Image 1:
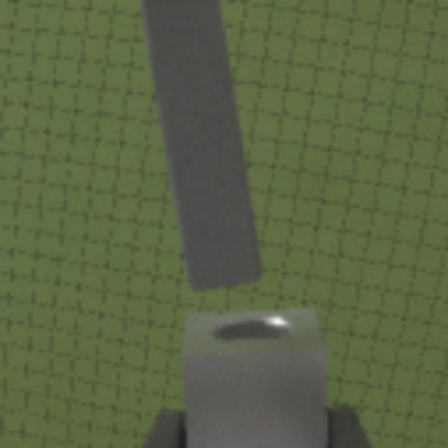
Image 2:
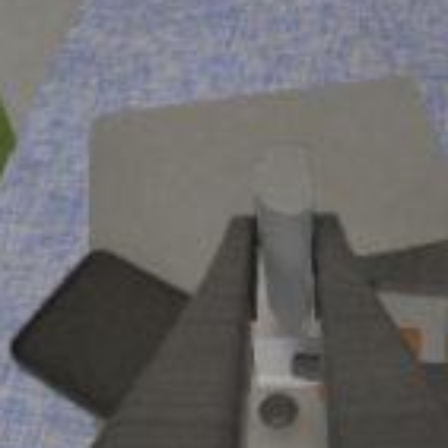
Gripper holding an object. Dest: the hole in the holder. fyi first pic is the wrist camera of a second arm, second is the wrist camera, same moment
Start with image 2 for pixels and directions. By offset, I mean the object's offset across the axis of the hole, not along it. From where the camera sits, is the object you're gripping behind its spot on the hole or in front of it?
In front

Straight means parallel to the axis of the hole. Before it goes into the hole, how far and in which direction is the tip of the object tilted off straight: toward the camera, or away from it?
7.0° away from the camera

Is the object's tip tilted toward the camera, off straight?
No.
